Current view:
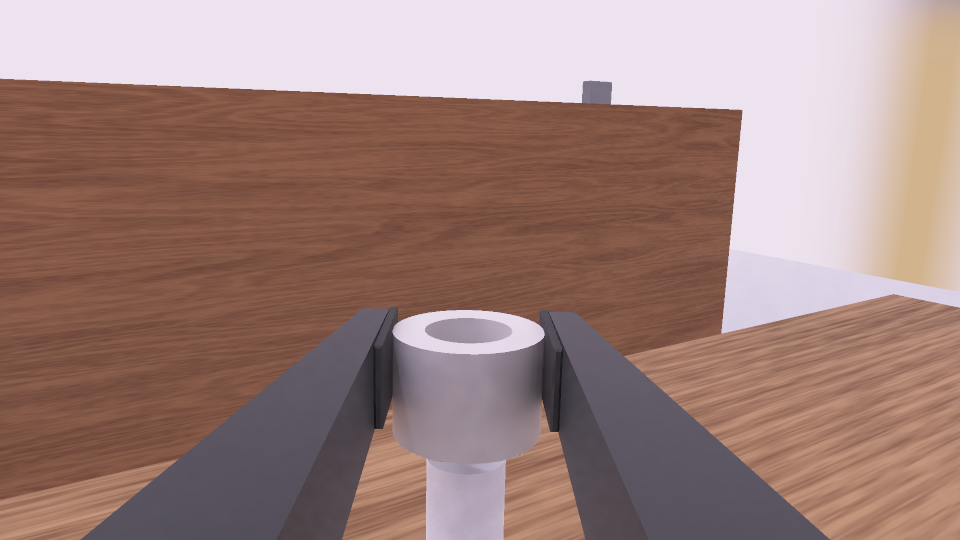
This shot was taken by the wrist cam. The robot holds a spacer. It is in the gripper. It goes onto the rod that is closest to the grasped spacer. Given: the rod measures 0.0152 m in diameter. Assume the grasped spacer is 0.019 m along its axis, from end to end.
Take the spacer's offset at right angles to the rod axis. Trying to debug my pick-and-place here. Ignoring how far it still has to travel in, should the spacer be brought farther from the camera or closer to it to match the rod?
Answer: Farther
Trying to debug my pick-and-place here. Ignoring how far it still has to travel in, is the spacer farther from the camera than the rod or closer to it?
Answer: Closer
